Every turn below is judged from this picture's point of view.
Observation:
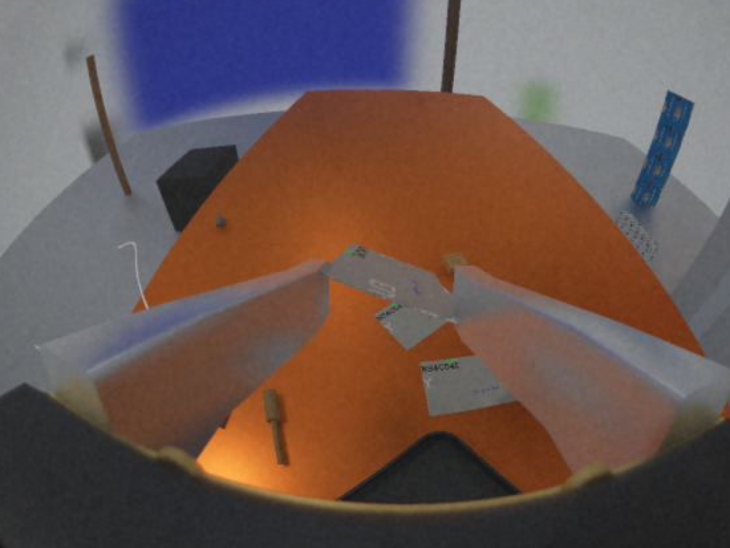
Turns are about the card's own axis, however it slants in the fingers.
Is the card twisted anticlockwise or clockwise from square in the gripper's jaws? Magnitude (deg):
clockwise, 18°
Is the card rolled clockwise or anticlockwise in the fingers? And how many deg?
clockwise, 18°
